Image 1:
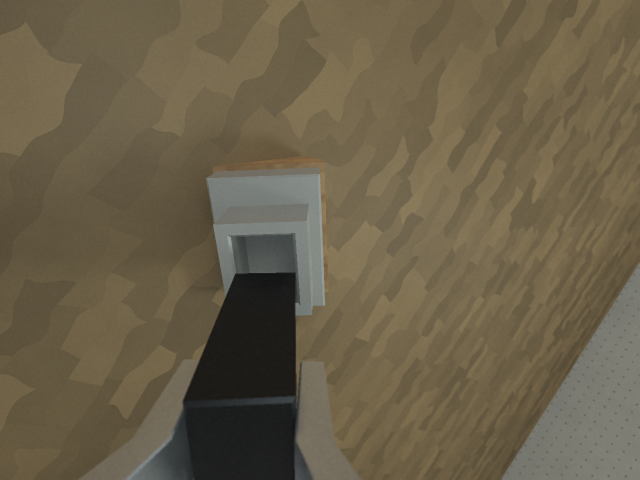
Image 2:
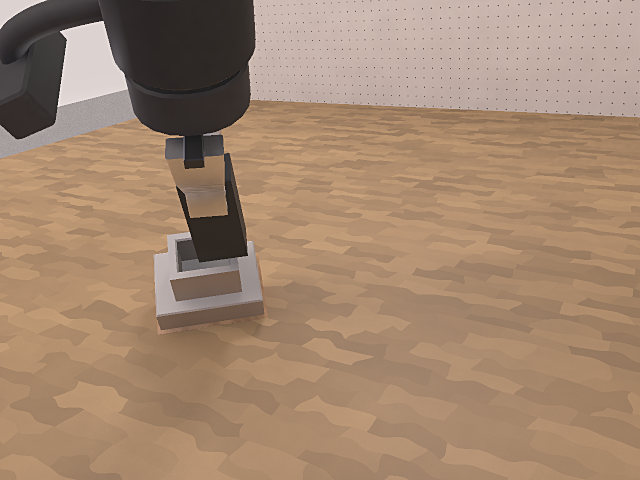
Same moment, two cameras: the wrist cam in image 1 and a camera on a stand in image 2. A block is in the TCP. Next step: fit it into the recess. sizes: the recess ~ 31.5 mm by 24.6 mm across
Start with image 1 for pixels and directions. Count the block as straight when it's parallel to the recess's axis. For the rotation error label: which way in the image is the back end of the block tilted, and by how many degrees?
Right, 3.0°

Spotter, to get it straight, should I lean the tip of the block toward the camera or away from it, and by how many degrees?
Toward the camera, 4.8°

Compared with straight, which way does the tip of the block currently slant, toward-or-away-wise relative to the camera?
Away from the camera

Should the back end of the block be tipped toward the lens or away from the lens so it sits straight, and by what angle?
Away from the lens, 4.8°

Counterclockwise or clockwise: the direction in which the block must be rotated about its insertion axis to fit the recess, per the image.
counterclockwise

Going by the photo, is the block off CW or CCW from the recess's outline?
It's off 3.2° CW.

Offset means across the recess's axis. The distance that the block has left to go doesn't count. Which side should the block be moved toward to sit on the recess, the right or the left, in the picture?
left

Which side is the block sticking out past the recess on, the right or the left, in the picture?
right

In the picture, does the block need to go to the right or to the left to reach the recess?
It needs to go to the left.

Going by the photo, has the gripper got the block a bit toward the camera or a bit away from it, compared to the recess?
A bit away from the camera, 12.9 mm.

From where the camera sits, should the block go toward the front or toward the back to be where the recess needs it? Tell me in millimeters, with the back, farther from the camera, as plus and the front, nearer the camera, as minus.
-12.9 mm
